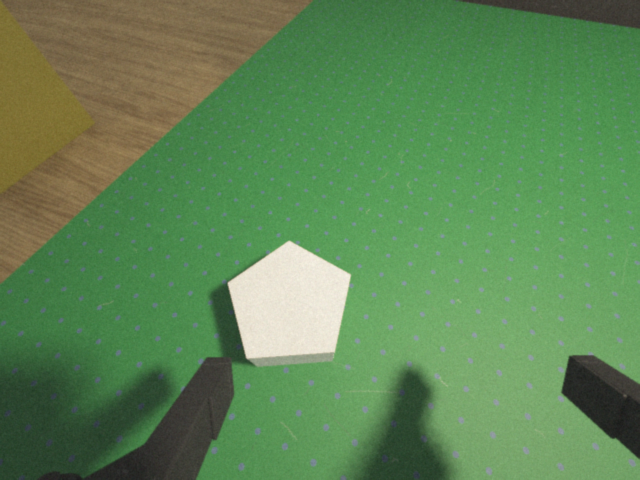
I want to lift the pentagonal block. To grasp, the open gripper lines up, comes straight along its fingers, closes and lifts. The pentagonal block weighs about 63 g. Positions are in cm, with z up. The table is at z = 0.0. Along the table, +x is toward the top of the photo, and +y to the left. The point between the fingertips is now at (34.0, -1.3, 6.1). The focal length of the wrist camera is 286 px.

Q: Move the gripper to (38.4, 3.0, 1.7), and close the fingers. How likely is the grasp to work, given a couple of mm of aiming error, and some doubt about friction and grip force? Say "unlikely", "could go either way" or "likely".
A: likely

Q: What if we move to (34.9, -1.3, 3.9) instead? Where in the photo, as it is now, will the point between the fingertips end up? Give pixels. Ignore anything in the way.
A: (383, 357)

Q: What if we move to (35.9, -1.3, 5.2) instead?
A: (386, 323)

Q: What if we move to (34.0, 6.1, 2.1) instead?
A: (214, 386)
